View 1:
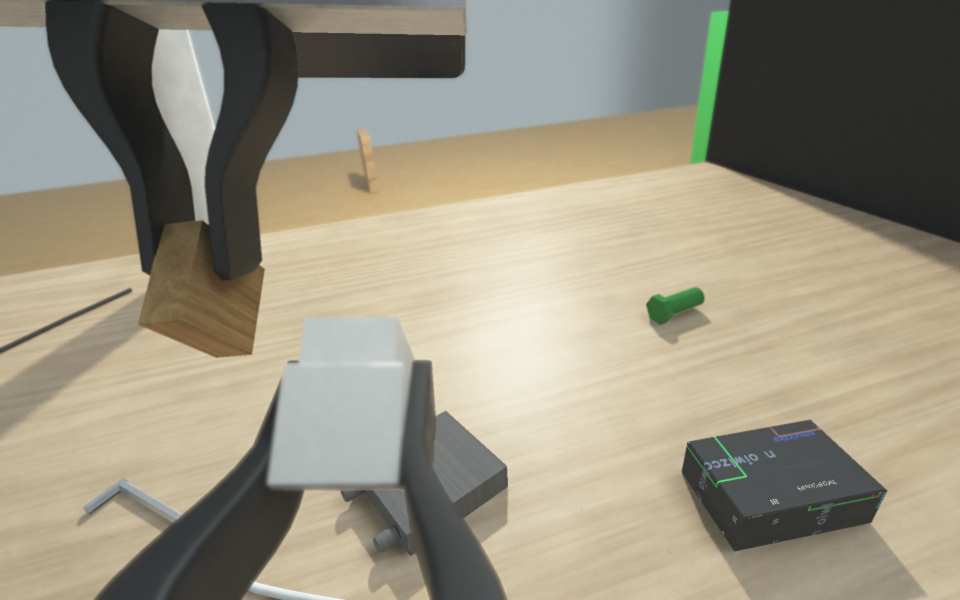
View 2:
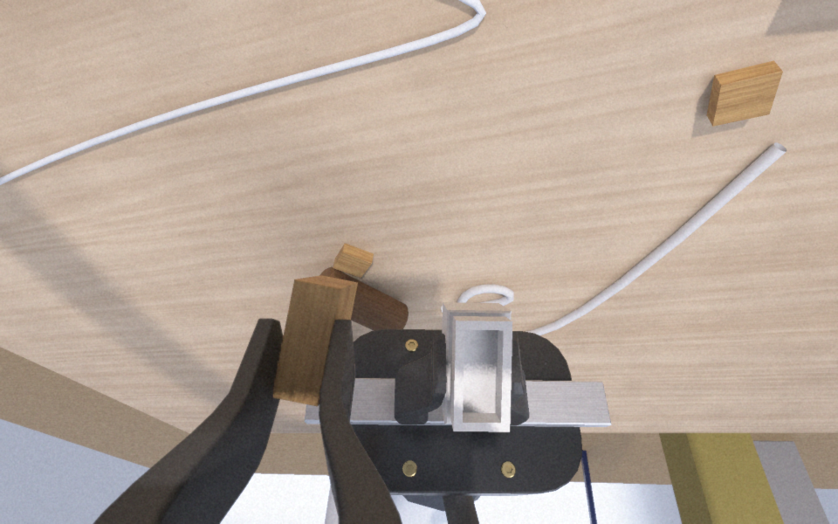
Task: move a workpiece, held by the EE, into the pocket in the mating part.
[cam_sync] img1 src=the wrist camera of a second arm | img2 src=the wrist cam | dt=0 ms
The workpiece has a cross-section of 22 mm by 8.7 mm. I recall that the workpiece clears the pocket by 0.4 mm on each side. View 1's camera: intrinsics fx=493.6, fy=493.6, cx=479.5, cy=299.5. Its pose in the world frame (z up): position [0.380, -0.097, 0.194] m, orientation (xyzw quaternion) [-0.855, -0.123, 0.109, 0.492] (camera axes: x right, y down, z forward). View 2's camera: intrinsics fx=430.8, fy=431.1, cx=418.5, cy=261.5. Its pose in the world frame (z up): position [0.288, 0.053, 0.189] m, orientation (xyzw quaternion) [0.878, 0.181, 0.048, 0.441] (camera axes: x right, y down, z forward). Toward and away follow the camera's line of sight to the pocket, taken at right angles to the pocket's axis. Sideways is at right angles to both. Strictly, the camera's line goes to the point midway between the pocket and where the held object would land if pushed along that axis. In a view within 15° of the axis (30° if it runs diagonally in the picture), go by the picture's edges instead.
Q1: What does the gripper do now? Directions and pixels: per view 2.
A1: Twist the workpiece 10° anticlockwise, as seen from its tail end. Shift the workpiece 36 mm to the right and 13 mm toward the bottom of the picture. Then push it straight in.
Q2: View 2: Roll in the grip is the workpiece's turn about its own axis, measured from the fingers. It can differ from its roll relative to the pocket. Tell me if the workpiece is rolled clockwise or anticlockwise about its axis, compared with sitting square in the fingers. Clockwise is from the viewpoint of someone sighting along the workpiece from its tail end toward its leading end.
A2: clockwise
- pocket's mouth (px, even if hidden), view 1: (368, 342)
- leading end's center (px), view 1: (200, 341)
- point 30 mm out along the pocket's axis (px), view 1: (379, 196)
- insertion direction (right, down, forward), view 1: [0.01, 0.93, -0.37]
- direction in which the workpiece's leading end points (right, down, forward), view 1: [0.04, 0.92, -0.39]
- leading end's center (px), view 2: (330, 325)
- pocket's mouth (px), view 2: (482, 376)
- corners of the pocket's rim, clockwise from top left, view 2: (464, 329), (503, 330), (501, 422), (462, 422)
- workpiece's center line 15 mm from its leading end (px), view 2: (314, 337)
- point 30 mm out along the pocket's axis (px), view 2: (511, 427)
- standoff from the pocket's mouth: 4 mm
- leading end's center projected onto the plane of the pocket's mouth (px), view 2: (333, 322)
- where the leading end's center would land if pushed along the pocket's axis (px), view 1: (196, 361)
